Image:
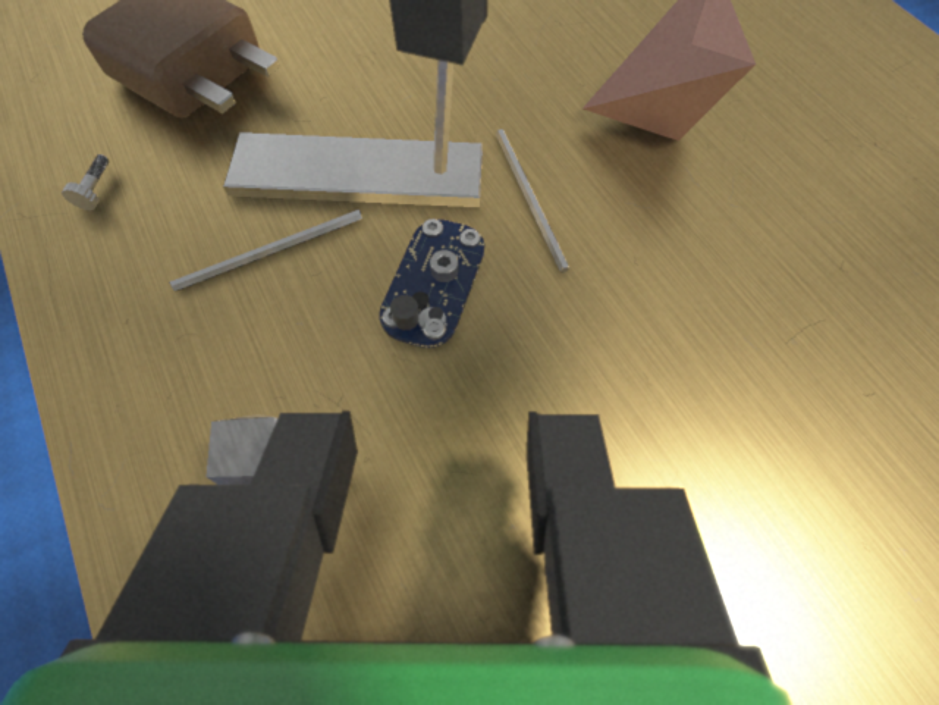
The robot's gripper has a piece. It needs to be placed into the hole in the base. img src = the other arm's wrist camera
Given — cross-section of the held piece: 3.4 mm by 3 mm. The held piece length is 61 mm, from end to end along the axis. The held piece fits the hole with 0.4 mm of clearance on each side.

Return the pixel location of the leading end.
(439, 170)

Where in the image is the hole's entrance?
(444, 260)

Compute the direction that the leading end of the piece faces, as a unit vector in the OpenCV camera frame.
[-0.10, 0.50, 0.86]

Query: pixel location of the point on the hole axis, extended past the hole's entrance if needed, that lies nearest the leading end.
(438, 173)

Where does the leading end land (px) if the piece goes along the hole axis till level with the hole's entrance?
(445, 257)

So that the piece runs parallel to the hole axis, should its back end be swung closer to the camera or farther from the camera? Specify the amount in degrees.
4 deg closer

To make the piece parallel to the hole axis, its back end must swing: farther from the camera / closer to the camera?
closer

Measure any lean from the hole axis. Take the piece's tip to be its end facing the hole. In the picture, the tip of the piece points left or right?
left

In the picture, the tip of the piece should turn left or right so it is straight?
right

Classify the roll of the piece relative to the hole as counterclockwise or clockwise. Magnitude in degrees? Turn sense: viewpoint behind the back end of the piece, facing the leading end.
Can't tell exactly from this view: somewhere between 26 deg clockwise and 11 deg counterclockwise. I'd look again from closer, or from another side.

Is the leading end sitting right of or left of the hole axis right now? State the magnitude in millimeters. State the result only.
0 mm

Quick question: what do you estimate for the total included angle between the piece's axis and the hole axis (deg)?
7
